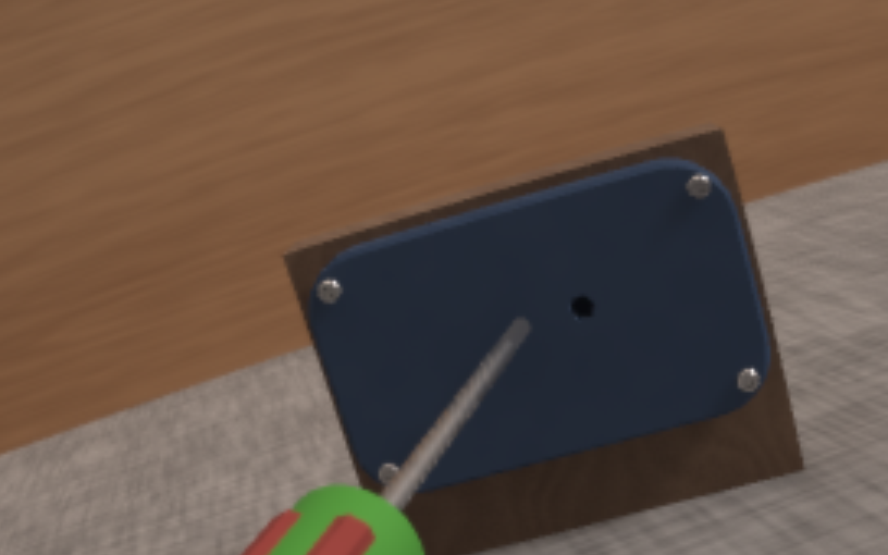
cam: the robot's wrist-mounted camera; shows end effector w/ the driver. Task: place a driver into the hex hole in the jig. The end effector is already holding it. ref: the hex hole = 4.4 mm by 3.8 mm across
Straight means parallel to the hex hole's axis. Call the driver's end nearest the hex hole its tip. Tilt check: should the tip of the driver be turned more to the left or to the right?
left
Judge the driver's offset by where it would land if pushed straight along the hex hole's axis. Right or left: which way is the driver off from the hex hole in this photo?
It's off to the left.
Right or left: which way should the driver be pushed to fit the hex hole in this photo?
It should be pushed to the right.
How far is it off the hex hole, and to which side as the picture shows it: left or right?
10.3 mm to the left
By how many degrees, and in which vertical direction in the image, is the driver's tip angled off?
11° up
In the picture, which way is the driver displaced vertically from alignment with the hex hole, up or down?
Down
